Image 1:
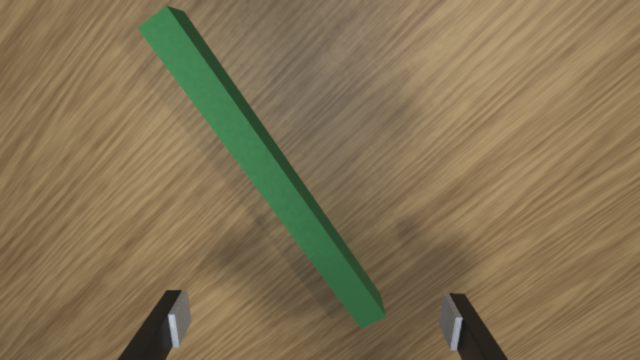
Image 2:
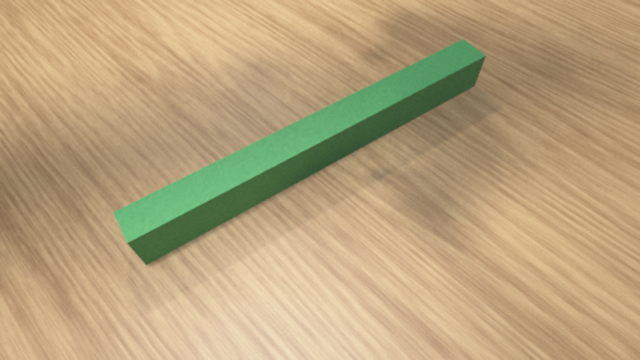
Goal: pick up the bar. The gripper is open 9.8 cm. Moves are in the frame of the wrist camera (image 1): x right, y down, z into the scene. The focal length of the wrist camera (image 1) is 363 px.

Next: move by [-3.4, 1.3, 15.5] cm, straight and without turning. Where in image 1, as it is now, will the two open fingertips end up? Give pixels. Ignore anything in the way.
[216, 256] and [336, 257]

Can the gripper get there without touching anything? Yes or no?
No

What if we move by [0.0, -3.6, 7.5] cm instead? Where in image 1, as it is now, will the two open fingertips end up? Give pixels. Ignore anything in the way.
[234, 201] and [399, 203]

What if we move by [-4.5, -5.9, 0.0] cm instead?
[74, 153] and [325, 157]
